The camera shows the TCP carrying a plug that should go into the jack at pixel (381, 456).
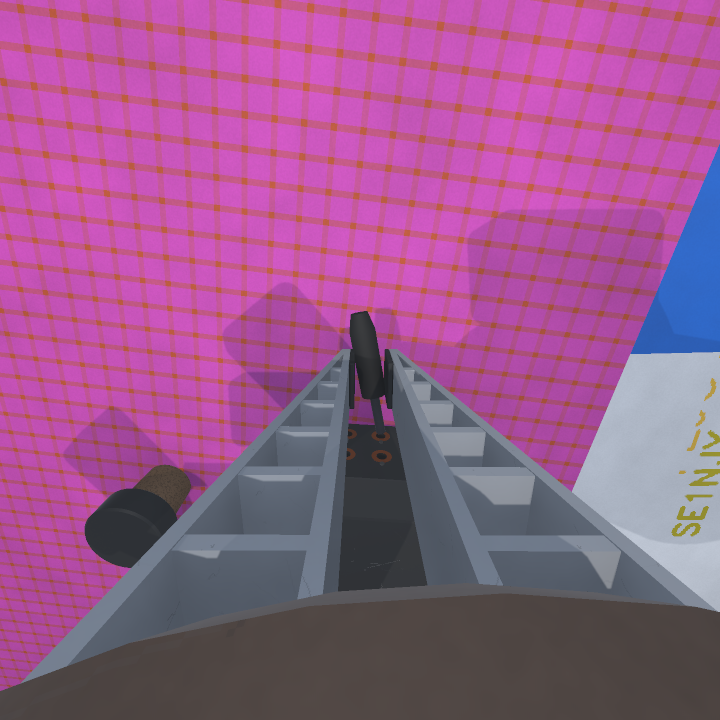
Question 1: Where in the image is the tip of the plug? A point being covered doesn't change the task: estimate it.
(381, 433)
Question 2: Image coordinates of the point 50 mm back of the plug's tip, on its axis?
(360, 319)
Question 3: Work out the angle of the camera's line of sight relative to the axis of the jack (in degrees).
54°
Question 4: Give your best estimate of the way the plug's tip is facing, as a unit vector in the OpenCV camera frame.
[0.18, 0.95, 0.25]
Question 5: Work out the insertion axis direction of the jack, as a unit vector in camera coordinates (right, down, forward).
[-0.05, 0.93, 0.35]
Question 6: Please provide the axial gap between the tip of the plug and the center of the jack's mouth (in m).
0.006 m
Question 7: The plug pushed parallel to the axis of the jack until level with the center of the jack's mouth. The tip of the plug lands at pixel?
(379, 445)
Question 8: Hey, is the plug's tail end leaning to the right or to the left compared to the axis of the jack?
Left
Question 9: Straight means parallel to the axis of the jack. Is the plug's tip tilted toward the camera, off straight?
Yes.
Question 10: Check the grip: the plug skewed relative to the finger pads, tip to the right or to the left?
Right
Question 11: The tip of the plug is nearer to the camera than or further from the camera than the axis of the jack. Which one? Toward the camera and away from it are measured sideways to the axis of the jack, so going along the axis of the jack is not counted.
Further
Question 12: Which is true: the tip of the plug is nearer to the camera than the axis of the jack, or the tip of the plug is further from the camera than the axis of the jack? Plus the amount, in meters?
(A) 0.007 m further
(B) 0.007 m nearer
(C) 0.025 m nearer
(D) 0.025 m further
A
